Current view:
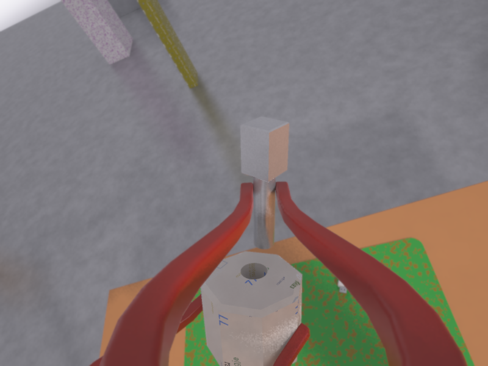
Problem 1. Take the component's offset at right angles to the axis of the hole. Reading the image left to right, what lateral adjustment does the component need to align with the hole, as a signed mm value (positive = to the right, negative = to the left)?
-5 mm

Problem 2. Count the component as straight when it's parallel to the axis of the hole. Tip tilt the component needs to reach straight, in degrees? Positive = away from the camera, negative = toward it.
-5°

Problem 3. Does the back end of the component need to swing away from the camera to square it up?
Yes

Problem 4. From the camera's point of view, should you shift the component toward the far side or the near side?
The near side

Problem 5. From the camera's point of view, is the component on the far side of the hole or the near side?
The far side
